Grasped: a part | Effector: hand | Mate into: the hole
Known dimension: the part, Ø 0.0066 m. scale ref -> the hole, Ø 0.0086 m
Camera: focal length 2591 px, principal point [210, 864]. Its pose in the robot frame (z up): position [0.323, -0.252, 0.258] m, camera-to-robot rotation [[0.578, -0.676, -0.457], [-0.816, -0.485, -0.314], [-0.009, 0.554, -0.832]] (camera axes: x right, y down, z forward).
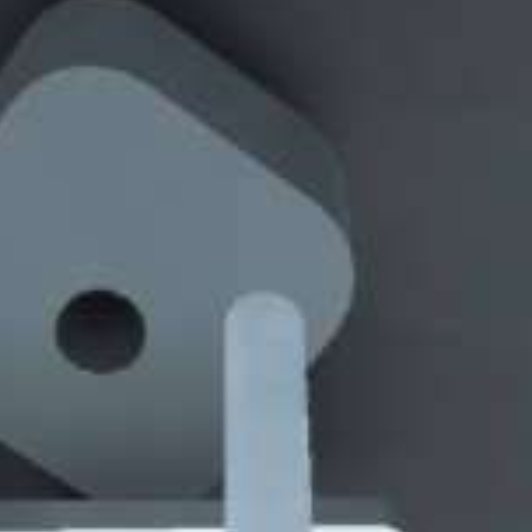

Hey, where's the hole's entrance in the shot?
[100, 333]

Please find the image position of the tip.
[264, 327]

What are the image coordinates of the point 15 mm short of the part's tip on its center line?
[265, 413]

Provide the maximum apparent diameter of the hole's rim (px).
90

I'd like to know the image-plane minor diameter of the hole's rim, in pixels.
84

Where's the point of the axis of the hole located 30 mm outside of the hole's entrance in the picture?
[85, 467]

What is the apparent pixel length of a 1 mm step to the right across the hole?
10.5

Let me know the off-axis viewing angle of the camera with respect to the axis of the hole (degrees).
22

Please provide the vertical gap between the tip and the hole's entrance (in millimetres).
26

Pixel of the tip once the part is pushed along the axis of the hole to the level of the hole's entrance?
[261, 220]

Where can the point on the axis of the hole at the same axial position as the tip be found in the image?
[87, 446]

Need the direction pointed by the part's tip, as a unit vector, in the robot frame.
[0.07, 0.05, -1.00]

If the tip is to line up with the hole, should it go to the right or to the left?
left

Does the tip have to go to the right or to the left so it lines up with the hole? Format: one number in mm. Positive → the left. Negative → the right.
+15

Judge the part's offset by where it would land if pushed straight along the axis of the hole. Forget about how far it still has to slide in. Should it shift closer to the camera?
No

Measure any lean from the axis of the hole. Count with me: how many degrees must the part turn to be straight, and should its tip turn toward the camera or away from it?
5 degrees, away from the camera.

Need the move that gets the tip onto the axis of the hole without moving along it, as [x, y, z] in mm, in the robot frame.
[-17.9, 6.1, 0.0]

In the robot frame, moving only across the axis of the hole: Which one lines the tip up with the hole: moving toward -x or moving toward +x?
-x
